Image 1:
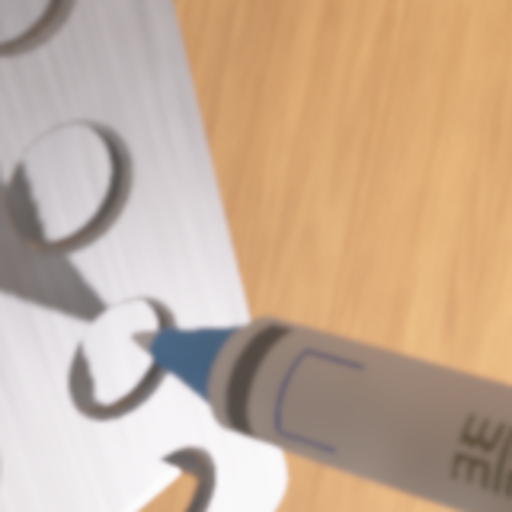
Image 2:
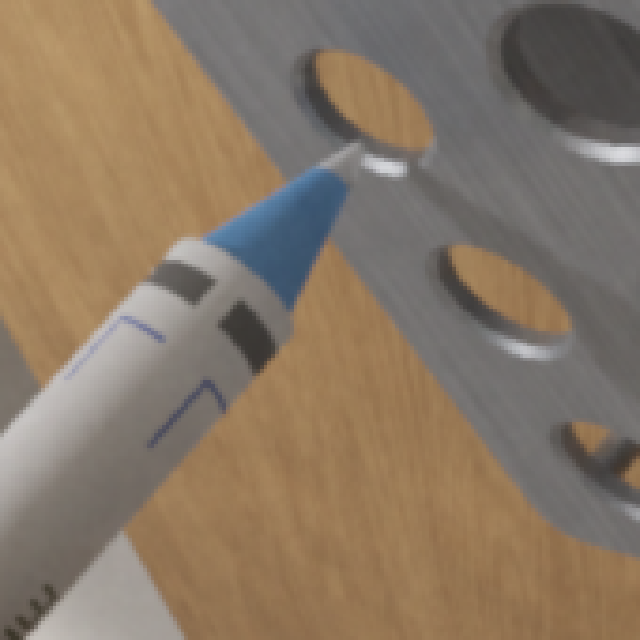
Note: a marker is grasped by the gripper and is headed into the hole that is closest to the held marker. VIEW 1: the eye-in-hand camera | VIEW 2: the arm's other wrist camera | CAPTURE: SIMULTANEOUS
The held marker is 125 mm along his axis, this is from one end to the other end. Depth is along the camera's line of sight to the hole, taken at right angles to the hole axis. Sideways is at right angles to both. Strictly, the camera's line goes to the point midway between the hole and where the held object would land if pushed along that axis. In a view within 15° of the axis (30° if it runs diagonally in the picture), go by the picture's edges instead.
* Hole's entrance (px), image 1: (126,358)
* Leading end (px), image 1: (134,336)
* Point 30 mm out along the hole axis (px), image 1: (275,421)
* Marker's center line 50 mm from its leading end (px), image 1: (407,422)
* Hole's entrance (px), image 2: (359,113)
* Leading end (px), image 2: (361,147)
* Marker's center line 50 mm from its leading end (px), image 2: (81,459)
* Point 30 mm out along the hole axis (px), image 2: (190,289)
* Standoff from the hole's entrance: 0.0015 m
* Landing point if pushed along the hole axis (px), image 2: (369,138)
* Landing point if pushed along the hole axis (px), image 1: (128,333)

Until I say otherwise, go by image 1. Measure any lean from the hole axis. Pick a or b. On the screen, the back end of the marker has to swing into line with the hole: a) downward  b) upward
a

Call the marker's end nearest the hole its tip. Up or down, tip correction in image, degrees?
Up 3.1°

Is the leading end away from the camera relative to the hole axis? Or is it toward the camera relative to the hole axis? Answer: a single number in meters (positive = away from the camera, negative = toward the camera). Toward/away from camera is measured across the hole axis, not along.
-0.0022
